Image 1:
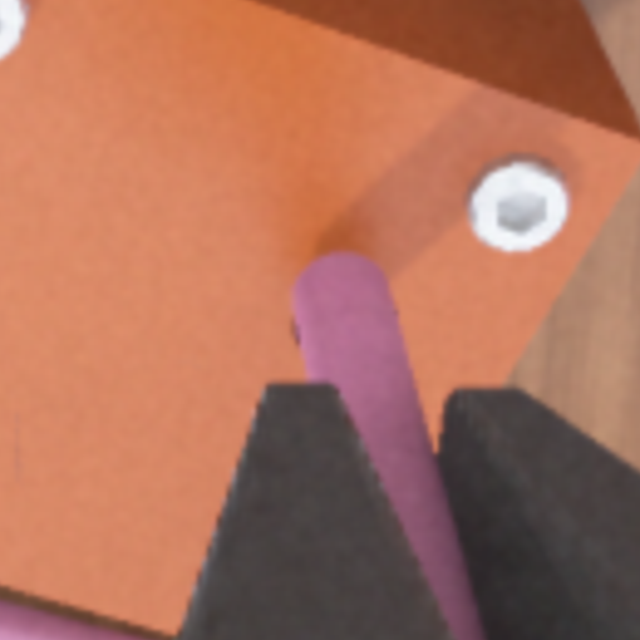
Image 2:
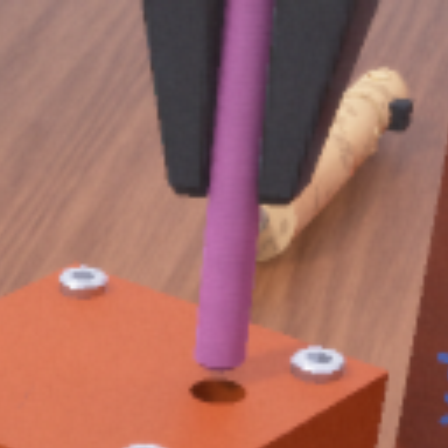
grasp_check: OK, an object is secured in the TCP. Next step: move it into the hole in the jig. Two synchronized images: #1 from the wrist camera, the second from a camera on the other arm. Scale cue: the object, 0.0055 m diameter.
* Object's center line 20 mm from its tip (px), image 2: (237, 176)
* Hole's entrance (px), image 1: (345, 322)
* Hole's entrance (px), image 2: (218, 391)
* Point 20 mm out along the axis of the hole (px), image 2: (239, 208)
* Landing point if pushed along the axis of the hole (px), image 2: (217, 377)
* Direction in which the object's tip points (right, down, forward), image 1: [-0.01, -0.56, 0.83]
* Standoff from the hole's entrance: 2 mm
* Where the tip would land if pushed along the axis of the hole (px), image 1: (335, 274)
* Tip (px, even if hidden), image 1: (339, 289)
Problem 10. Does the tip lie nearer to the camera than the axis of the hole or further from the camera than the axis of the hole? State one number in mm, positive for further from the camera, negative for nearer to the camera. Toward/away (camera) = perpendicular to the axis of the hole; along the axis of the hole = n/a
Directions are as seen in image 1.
-3
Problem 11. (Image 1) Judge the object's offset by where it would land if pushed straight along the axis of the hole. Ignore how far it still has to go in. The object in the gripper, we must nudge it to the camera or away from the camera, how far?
Away from the camera, 3 mm.
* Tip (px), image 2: (219, 364)
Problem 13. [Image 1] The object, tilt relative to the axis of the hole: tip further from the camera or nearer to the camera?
Further
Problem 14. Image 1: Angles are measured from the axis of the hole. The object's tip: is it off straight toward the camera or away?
Away, by 3°.
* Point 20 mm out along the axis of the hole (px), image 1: (402, 537)
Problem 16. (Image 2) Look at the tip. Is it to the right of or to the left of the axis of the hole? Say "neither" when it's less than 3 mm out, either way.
neither
